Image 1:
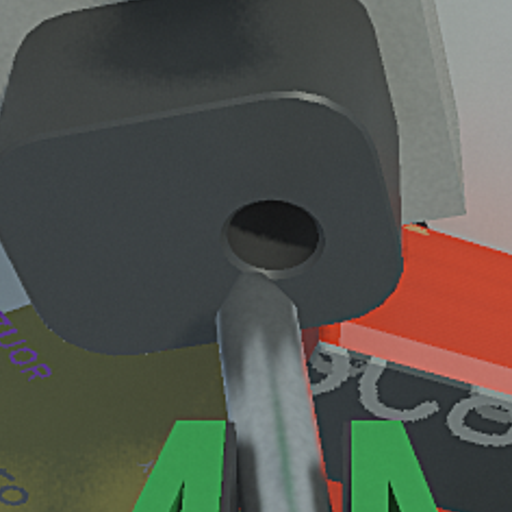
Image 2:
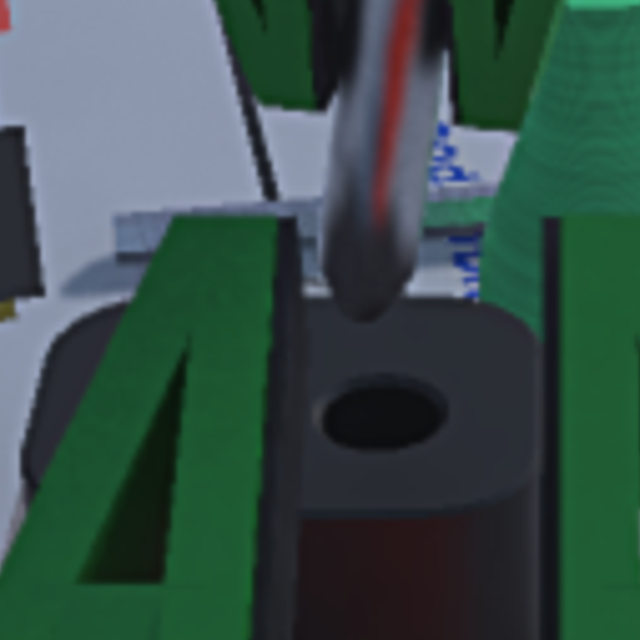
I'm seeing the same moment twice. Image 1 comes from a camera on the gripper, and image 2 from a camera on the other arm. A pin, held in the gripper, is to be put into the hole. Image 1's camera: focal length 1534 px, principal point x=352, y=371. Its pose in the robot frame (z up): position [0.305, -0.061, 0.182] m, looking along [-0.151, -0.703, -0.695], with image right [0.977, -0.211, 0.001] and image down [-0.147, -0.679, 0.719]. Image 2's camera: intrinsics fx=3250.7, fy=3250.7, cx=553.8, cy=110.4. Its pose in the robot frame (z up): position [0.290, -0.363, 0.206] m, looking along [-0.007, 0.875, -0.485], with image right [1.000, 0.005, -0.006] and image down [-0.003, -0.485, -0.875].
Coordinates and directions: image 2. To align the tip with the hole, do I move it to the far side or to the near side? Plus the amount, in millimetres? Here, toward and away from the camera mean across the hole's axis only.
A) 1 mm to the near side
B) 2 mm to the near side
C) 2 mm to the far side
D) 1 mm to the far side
B
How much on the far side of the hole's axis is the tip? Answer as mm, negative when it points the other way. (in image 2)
2
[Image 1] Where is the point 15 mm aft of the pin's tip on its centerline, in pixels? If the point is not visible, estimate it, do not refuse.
x=269, y=404
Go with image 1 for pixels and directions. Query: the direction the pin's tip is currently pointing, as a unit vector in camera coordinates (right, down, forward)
[-0.15, -0.75, 0.65]
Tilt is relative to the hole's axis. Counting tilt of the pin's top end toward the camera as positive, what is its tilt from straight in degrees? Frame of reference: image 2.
6°
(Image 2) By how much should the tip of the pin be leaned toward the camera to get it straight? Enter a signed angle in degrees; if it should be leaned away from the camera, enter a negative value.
6°
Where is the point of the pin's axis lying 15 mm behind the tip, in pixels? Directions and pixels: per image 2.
x=381, y=146
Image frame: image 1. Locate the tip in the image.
x=251, y=283
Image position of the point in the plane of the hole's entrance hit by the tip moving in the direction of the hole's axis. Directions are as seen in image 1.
x=254, y=228
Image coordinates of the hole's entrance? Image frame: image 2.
x=380, y=411
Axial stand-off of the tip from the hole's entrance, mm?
8 mm
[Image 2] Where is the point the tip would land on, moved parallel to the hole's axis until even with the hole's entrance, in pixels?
x=364, y=397
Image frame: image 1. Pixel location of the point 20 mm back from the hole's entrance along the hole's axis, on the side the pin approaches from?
x=264, y=387
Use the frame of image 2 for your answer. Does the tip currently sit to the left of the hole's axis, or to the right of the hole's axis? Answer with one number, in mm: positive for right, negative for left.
-1
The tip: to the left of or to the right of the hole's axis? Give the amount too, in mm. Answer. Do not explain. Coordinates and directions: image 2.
1 mm left
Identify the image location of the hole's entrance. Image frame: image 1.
x=272, y=240
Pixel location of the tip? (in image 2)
x=360, y=308
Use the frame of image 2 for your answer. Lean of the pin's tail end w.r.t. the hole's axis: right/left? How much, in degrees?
8 deg right
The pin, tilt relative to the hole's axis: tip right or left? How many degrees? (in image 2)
8 deg left
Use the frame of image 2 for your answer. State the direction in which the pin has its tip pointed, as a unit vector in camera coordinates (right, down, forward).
[-0.13, 0.82, 0.55]
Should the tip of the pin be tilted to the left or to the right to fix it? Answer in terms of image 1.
The tip should be tilted to the right.
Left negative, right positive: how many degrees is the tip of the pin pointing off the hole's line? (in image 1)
-9°
